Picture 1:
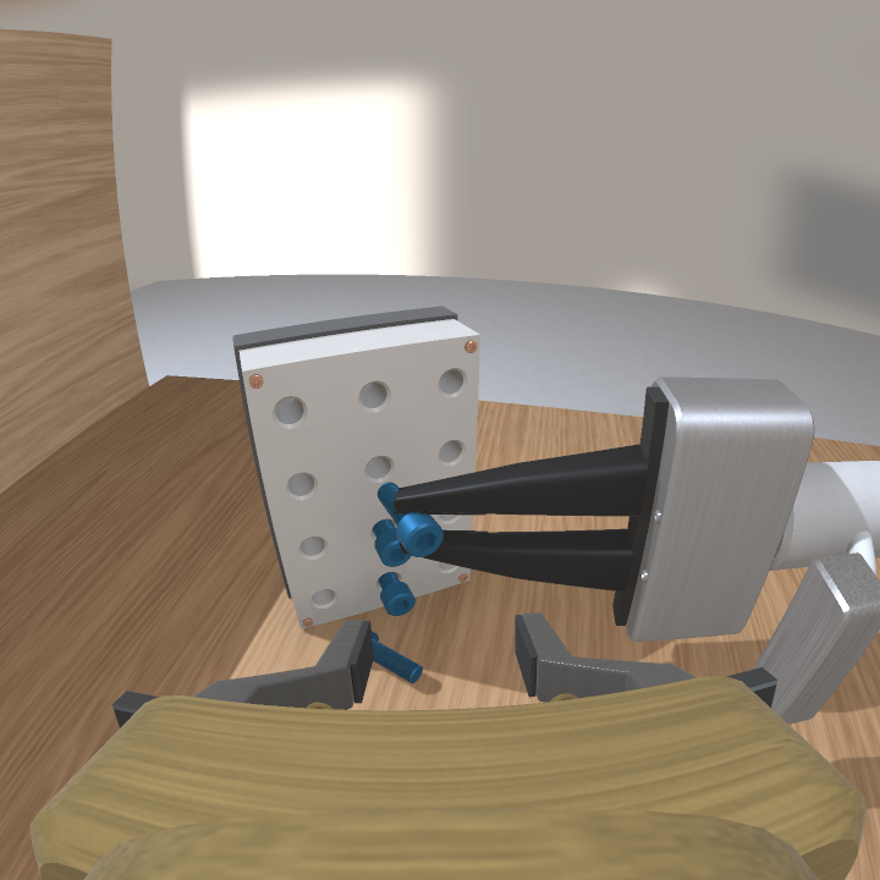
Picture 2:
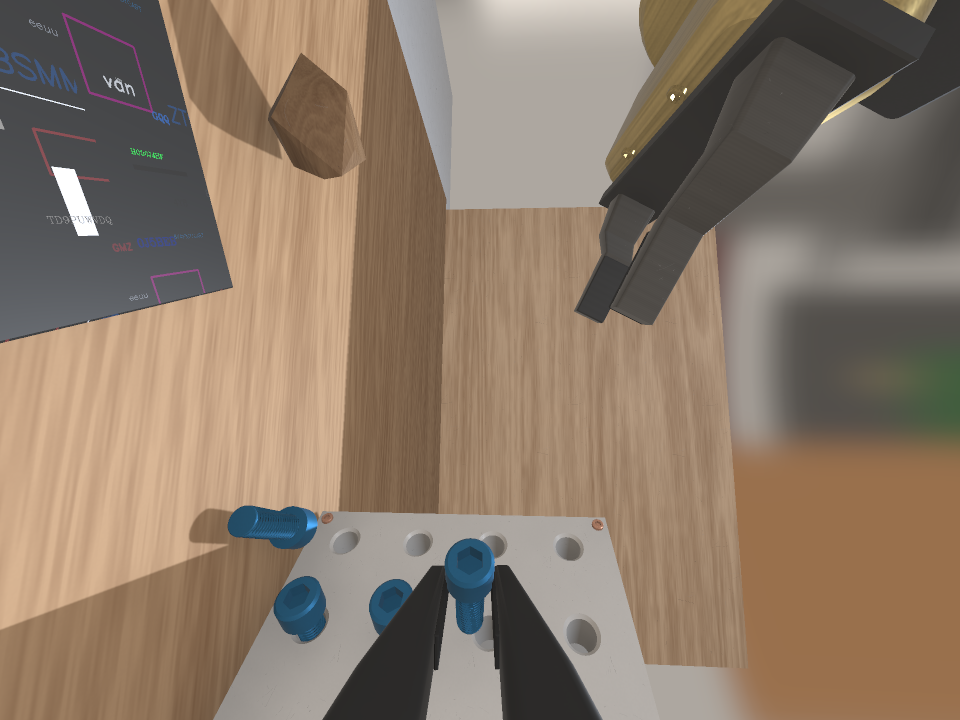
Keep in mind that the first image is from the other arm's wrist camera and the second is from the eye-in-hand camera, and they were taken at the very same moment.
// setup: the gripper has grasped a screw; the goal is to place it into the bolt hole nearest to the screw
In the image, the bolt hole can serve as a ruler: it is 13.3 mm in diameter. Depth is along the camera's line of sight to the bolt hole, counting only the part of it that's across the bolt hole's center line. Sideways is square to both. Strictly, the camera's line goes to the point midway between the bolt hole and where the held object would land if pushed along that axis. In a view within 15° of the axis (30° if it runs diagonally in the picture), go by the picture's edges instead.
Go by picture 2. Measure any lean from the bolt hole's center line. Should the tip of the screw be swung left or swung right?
It should be swung right.

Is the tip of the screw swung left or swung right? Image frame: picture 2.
It's swung left.

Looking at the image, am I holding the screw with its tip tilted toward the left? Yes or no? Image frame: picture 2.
Yes

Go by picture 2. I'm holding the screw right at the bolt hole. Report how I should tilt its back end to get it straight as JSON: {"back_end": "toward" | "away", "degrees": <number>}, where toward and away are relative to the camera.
{"back_end": "away", "degrees": 3}

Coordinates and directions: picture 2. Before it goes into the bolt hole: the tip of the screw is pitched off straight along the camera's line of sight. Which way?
Away from the lens

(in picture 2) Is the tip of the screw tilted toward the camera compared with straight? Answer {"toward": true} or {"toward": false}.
{"toward": false}

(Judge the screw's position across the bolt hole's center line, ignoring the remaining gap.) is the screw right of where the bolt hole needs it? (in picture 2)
no
